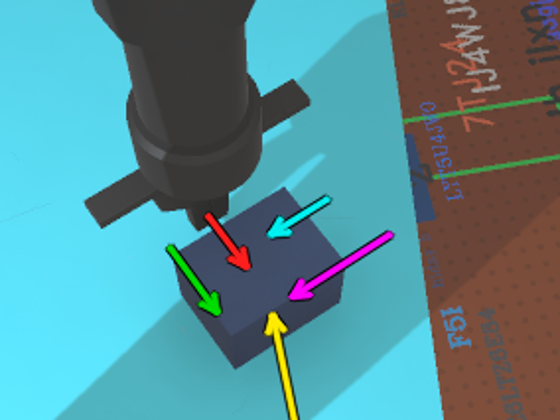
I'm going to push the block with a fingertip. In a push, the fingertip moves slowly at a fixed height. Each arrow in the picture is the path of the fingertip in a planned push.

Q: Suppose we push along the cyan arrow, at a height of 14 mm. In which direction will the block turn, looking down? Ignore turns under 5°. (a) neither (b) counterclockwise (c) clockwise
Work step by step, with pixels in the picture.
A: The push goes from [327, 199] to [271, 234].
In the picture, it goes mostly left.
The center of mass is at [259, 279]. Projected to the push's height, it's at [259, 286].
The push's line passes above the center of mass.
Pushing left, above the center of mass, turns it counterclockwise.
Answer: b
